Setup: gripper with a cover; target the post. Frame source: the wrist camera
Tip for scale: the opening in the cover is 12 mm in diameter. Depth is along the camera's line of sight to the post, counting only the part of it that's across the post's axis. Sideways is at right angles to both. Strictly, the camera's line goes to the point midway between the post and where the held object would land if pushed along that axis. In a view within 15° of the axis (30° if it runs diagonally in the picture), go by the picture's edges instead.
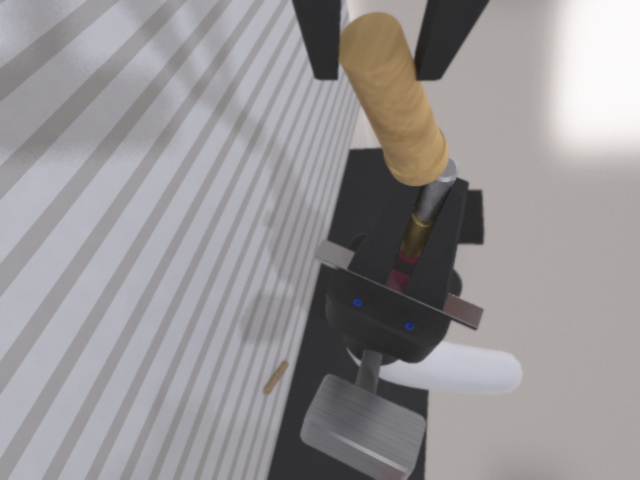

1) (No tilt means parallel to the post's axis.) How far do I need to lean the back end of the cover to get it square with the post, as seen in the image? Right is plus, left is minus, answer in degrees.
16°

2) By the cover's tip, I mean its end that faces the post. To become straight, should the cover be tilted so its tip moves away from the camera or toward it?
It should be tilted so its tip moves toward the camera.

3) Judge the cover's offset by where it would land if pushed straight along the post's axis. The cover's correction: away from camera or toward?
Away from the camera.

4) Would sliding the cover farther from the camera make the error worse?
No

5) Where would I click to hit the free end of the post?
(444, 167)

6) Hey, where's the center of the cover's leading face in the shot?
(418, 158)

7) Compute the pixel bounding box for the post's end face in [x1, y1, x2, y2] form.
[432, 156, 456, 177]

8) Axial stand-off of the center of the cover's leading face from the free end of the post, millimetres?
15.2 mm

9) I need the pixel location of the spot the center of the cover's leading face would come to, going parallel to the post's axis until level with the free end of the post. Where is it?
(412, 177)

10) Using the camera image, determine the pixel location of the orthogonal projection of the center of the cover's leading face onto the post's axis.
(452, 146)
